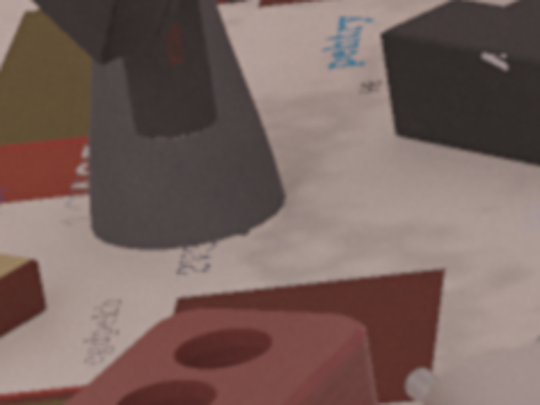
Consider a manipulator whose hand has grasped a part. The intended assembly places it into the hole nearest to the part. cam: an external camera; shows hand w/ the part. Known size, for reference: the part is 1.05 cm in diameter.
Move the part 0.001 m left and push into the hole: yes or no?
No. That move goes the wrong way. Shift the part 0.001 m right. Then slide it straight in.
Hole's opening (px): (223, 348)
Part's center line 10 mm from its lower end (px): (163, 49)
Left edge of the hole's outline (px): (173, 357)
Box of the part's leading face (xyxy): [136, 110, 216, 140]
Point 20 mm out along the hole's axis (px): (198, 202)
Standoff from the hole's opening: 0.030 m
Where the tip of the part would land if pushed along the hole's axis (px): (214, 348)
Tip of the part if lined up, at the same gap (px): (184, 125)
